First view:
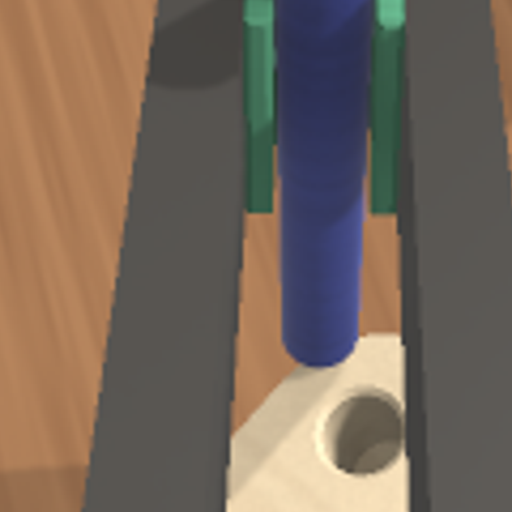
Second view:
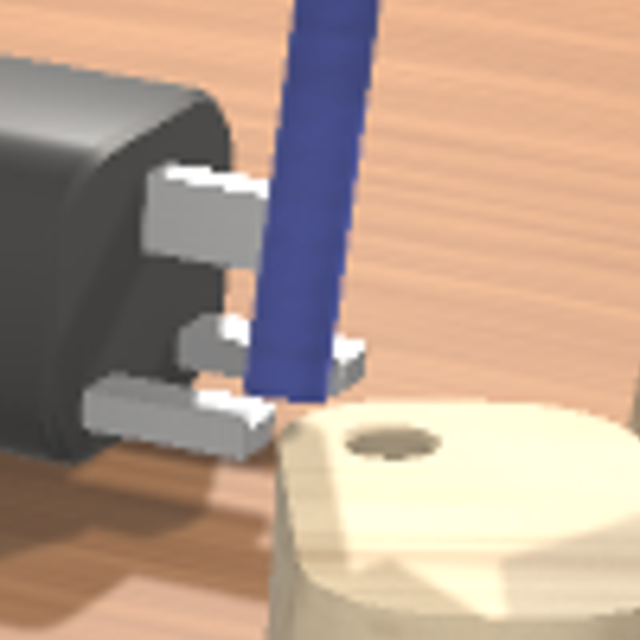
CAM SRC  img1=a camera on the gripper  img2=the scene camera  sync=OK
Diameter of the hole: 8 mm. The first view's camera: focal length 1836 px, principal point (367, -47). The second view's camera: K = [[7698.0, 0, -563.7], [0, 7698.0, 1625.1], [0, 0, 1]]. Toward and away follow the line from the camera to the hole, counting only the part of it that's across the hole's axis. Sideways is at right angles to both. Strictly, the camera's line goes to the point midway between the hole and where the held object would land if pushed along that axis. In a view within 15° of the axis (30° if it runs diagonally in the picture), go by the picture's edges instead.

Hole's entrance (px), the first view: (361, 432)
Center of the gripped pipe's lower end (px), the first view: (319, 333)
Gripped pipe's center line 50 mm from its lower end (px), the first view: (324, 24)
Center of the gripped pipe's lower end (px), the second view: (284, 397)
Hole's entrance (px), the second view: (388, 441)
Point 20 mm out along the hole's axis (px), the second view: (403, 222)
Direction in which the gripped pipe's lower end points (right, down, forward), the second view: [-0.11, 0.96, 0.25]
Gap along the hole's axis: 2 mm
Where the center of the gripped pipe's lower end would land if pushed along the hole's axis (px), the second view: (282, 422)
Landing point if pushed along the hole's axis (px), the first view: (325, 342)
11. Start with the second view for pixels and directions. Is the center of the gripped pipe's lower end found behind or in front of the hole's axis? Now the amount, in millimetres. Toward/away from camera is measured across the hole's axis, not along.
Behind, 4 mm
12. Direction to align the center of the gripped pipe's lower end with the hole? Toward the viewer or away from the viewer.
Toward
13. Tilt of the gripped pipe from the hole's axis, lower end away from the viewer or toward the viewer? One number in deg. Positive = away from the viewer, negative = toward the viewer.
-14.0
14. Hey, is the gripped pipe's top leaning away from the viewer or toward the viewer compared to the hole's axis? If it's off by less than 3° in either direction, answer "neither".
Away
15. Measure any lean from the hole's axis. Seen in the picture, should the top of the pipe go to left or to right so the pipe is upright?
left
